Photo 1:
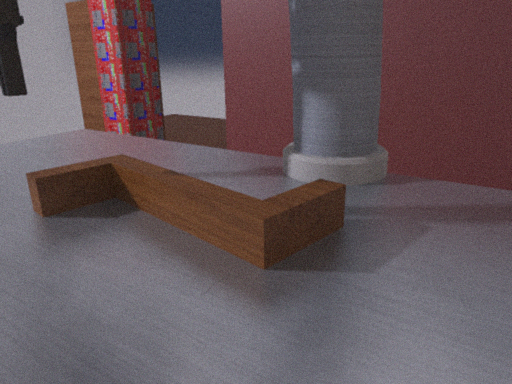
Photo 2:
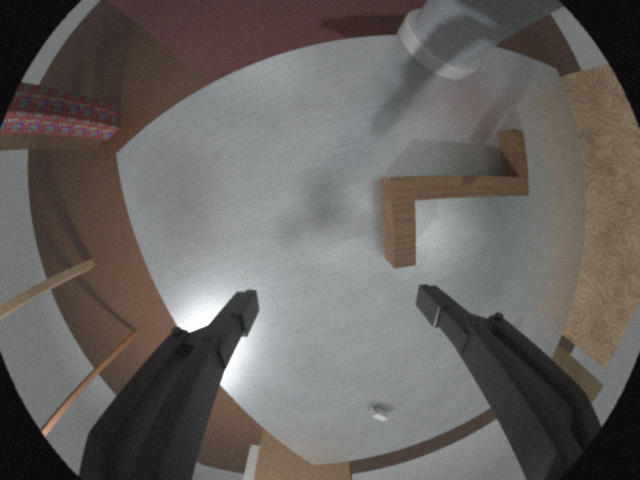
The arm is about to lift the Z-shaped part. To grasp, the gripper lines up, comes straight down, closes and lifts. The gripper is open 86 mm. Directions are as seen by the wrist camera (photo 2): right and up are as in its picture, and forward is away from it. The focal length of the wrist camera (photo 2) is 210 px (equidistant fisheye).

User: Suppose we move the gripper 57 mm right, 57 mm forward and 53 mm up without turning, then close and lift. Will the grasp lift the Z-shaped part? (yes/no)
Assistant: yes

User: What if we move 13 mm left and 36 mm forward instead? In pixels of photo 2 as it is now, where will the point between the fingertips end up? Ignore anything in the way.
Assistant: (315, 285)
